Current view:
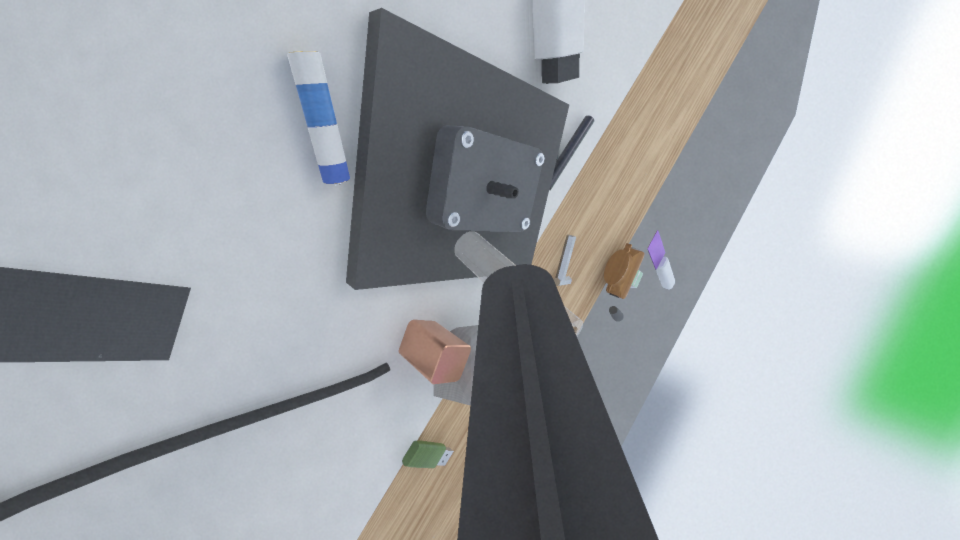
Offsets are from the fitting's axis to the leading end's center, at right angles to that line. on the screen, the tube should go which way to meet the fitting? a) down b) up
b

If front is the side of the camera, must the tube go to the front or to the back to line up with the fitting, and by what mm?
To the back, 38.1 mm.

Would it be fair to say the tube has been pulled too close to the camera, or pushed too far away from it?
pulled

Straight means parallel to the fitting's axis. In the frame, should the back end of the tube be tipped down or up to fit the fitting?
up
